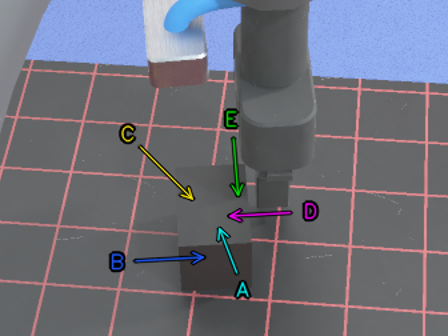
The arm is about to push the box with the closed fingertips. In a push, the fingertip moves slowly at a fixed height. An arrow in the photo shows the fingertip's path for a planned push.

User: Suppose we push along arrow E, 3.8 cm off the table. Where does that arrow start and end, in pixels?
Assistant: From (233, 138) to (238, 195)

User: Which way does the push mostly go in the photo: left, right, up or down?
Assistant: down

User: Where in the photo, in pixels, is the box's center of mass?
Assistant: (213, 227)

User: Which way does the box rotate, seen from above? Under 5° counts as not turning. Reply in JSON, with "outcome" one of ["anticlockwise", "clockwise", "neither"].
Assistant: {"outcome": "clockwise"}
